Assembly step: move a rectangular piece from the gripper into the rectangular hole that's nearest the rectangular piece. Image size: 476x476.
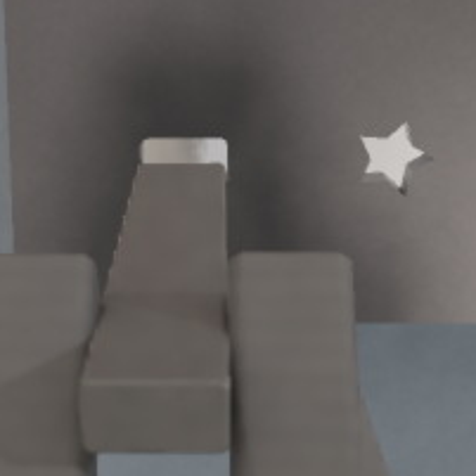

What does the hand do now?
It's lined up and straight, so guide it straight in.
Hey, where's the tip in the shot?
(181, 185)
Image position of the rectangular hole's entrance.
(184, 161)
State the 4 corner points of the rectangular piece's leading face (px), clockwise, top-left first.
(137, 163), (225, 162), (225, 206), (138, 207)
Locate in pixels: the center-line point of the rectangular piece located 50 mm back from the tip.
(163, 339)
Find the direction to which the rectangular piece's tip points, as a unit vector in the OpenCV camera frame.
[0.09, -0.22, 0.97]
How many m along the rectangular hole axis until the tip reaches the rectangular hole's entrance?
Unclear when looking along the axis: roughly 0.0030 to 0.0200 m. A side view would help.
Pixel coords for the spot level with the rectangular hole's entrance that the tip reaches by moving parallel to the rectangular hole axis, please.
(184, 161)
